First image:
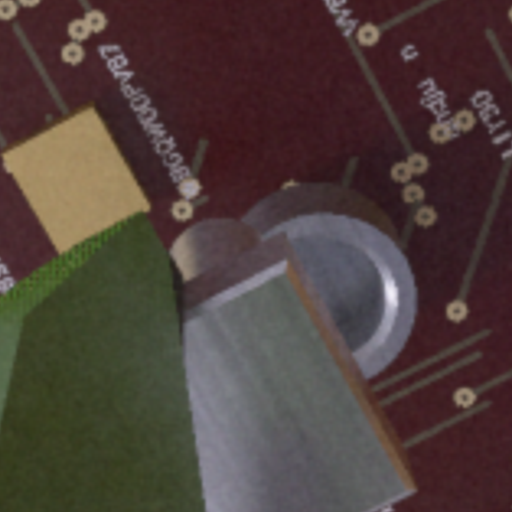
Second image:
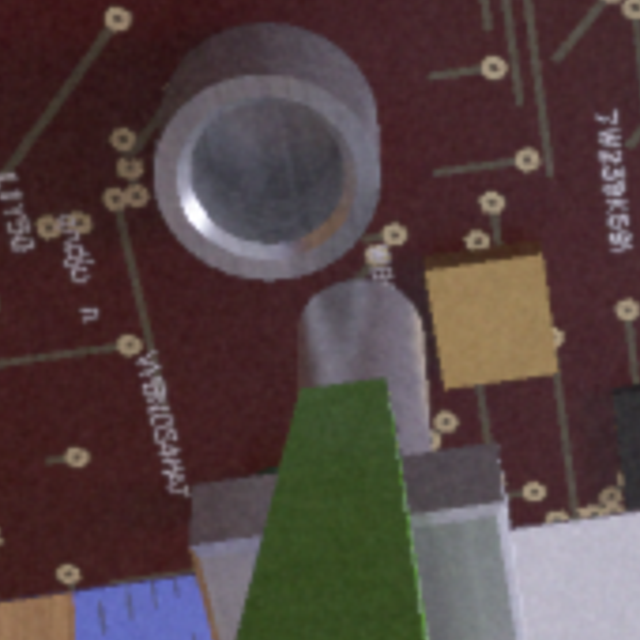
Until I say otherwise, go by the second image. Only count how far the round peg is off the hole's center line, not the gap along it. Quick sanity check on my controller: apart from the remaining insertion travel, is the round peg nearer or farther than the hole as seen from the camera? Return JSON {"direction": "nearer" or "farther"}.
{"direction": "farther"}

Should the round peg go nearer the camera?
Yes

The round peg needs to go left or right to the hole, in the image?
Left

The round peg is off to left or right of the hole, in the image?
Right
